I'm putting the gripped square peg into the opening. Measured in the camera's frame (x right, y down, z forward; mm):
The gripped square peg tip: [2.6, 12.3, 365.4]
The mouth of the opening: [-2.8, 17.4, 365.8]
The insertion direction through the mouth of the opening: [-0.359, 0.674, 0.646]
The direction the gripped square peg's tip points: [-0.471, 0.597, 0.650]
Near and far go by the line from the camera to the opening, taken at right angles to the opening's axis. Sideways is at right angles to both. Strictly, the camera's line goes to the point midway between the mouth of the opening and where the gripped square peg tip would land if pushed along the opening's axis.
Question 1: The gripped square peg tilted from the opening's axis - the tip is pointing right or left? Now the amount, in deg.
Left, 8 degrees
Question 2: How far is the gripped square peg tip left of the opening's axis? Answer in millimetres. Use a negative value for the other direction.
-2.2
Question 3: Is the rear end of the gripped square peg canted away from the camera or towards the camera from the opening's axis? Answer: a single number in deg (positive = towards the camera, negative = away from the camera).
1
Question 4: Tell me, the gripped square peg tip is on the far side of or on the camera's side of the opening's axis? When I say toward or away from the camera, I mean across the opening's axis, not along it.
Far side
